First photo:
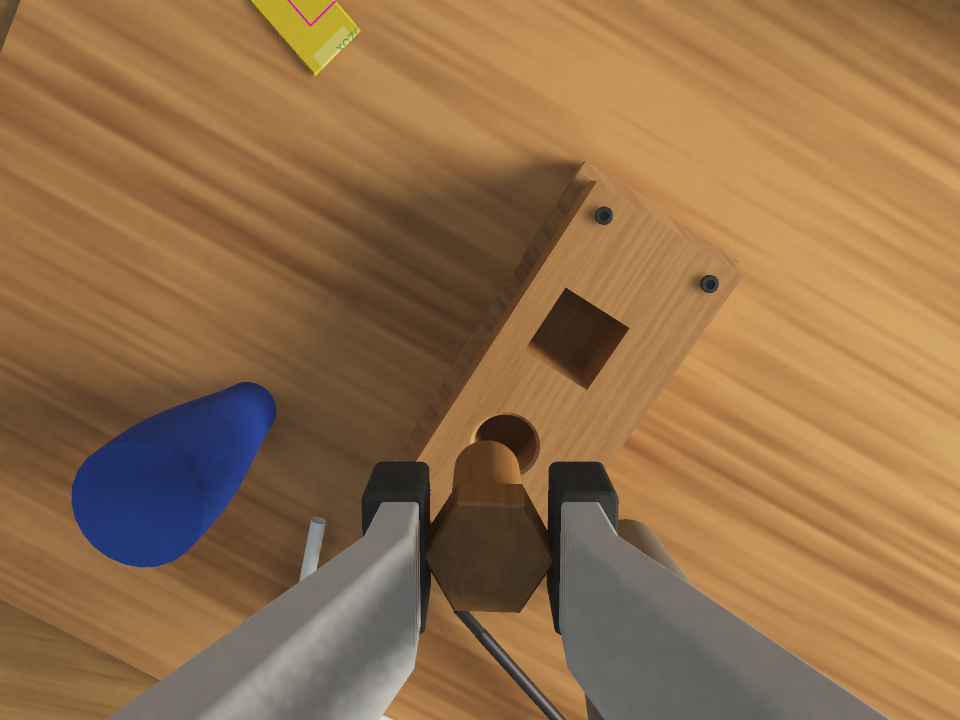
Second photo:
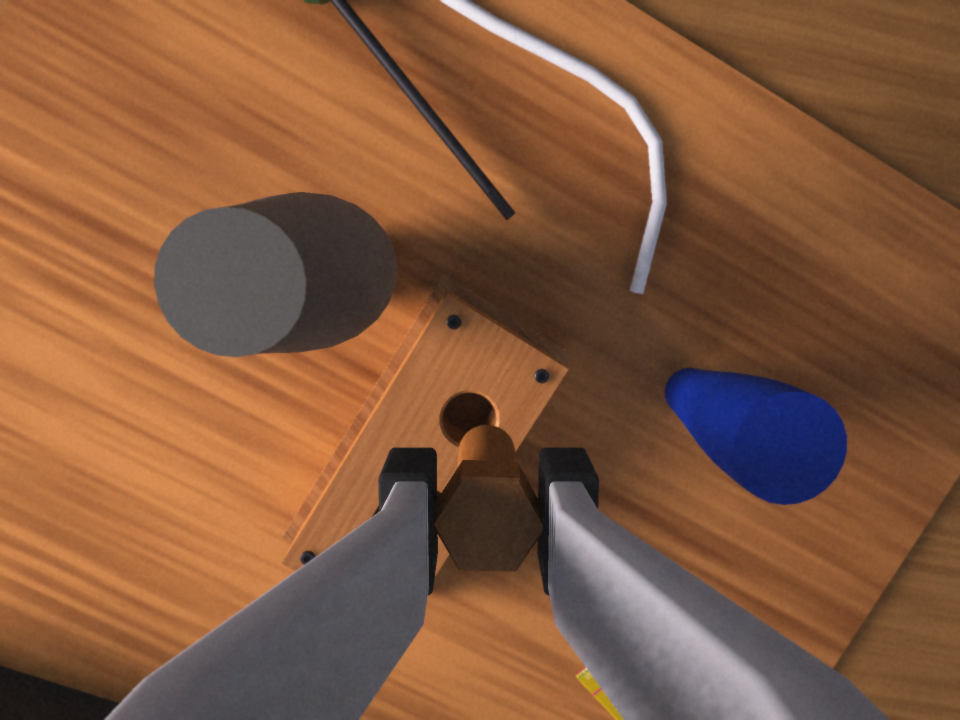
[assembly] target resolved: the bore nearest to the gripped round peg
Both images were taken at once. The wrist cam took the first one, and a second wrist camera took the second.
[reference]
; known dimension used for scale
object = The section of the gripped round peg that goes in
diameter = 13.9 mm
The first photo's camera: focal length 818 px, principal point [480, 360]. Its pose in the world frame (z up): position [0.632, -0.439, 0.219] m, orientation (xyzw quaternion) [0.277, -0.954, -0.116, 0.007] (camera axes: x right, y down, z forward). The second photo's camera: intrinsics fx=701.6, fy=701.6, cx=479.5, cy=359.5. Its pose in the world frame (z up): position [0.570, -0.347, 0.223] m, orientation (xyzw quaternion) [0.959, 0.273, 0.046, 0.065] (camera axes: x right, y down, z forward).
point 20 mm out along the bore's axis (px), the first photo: [503, 475]
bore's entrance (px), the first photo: [505, 445]
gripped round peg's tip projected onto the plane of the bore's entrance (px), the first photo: [491, 435]
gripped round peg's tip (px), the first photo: [486, 471]

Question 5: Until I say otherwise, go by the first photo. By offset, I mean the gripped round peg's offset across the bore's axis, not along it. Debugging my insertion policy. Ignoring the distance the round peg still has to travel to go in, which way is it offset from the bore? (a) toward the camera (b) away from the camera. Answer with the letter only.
a

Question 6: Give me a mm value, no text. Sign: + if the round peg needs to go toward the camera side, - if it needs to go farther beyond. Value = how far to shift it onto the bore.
-2.1
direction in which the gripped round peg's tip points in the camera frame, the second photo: [0.00, -0.19, 0.98]
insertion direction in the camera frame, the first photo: [0.05, -0.22, 0.97]
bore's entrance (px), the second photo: [469, 419]
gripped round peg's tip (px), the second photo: [486, 452]
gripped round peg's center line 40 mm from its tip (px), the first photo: [488, 550]

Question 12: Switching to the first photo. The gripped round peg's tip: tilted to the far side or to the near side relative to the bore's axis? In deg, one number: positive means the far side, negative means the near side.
2

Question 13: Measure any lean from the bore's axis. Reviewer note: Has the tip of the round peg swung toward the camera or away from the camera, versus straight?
The tip has swung 2° away from the camera.
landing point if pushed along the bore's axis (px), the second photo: [481, 428]

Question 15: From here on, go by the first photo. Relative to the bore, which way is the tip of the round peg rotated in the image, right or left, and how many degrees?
Left, 3 degrees
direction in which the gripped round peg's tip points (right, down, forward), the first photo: [0.00, -0.19, 0.98]
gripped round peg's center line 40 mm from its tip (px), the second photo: [488, 518]
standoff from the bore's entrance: 24.1 mm
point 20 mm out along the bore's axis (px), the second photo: [472, 438]

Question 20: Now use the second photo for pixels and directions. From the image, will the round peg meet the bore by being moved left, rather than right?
Yes

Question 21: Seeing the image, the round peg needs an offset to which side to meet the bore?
The left

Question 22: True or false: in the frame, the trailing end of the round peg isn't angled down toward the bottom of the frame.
False

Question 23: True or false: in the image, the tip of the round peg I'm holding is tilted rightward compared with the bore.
True

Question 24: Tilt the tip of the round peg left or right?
Left
